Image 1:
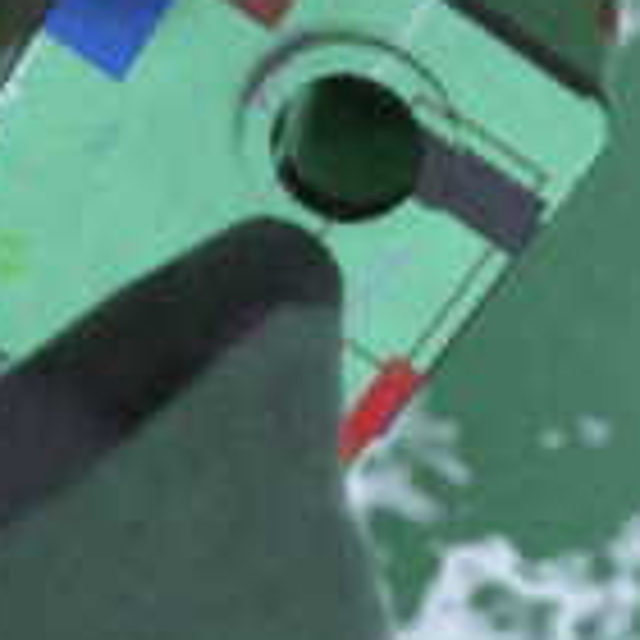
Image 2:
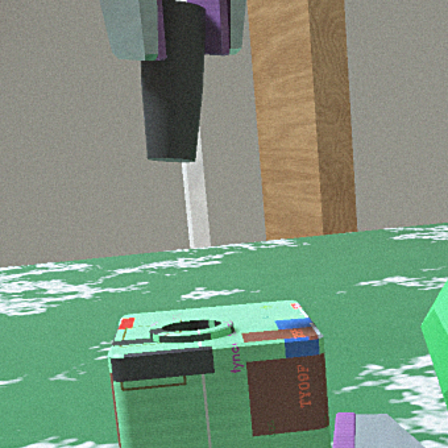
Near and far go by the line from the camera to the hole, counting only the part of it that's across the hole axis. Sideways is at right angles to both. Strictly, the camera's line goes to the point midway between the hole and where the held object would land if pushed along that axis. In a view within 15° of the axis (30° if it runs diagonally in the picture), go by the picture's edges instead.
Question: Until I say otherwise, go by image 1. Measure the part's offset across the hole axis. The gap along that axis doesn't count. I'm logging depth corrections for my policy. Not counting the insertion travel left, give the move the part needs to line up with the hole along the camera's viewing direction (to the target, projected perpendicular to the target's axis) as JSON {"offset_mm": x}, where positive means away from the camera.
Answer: {"offset_mm": 1.6}
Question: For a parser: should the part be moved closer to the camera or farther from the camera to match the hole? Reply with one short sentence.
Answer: It should be moved farther from the camera.
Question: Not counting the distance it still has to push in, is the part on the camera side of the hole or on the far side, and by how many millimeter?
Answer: On the camera side, 1.6 mm.
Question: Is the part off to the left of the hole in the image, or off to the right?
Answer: It's off to the right.
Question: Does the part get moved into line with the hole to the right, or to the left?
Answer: left
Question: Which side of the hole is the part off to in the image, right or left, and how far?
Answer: Right, 0.8 mm
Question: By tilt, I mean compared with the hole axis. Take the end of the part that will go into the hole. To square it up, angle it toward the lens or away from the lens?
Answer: Away from the lens
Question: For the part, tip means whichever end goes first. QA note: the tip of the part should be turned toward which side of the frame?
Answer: Left
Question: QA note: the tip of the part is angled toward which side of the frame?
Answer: Right
